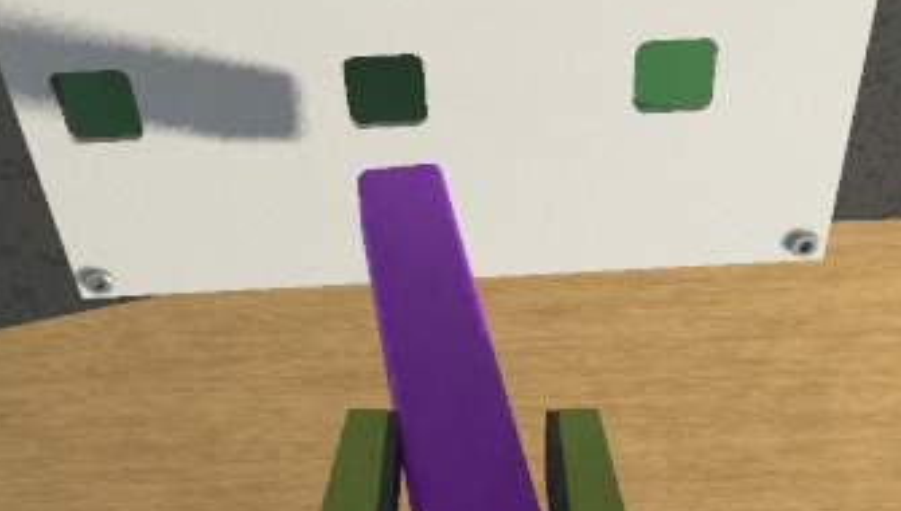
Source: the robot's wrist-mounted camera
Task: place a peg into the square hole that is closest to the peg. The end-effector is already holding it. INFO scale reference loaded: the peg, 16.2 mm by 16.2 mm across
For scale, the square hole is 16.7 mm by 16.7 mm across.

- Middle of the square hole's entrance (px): [385, 92]
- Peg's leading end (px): [401, 202]
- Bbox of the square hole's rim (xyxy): [339, 53, 428, 129]
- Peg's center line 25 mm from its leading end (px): [419, 282]
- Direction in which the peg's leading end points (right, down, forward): [-0.18, -0.64, 0.75]
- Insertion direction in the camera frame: [-0.03, -0.65, 0.76]
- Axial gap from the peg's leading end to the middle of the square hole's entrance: 26.5 mm
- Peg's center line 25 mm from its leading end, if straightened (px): [398, 284]
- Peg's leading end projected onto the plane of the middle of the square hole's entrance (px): [403, 129]

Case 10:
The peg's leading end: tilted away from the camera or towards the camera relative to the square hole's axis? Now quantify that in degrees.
0.9° away

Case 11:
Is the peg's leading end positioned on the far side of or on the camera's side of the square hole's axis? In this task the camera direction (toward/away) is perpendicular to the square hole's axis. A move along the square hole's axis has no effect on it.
Far side

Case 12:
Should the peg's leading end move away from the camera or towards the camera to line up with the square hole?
Towards

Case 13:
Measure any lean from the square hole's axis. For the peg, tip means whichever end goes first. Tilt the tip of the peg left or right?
Right

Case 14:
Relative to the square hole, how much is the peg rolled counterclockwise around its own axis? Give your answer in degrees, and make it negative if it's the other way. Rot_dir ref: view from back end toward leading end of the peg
-2.4

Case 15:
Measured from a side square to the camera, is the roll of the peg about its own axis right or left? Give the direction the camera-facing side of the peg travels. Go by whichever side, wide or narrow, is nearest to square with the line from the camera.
Right
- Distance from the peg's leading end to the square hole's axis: 9.5 mm
